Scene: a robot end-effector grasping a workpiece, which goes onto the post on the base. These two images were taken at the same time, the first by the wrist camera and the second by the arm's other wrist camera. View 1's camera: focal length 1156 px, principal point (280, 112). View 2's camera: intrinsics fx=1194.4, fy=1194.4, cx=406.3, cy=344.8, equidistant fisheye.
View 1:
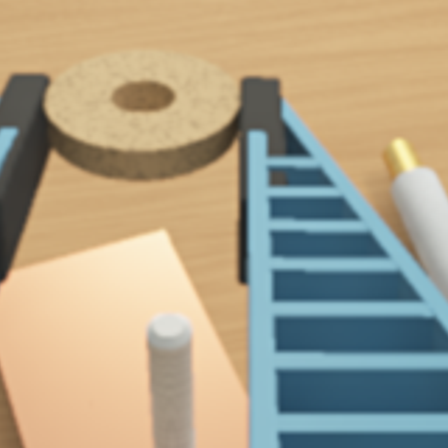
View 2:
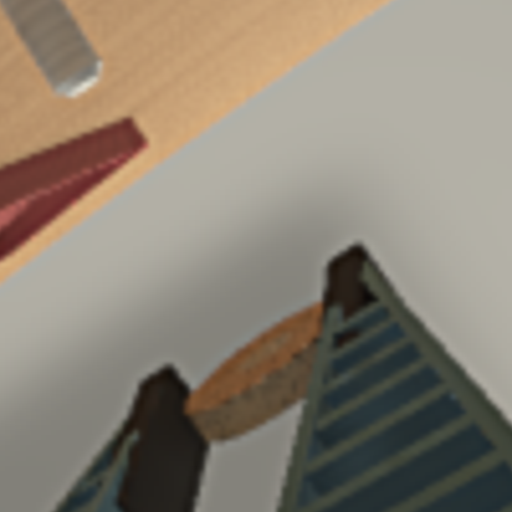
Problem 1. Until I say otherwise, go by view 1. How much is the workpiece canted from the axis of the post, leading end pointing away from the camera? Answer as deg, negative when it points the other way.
-7
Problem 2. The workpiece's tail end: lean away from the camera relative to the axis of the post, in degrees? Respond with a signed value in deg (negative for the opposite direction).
7
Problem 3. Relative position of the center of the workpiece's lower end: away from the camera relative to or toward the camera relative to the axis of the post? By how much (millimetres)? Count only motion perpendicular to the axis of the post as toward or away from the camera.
3 mm toward
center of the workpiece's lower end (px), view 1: (144, 128)
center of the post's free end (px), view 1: (168, 325)
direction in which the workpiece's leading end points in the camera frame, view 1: [-0.04, 0.85, 0.52]
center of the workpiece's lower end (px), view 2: (263, 352)
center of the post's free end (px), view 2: (84, 86)
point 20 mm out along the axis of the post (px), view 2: (164, 211)
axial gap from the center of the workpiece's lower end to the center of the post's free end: 43 mm
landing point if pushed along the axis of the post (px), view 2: (86, 79)
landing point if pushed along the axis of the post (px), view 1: (155, 339)
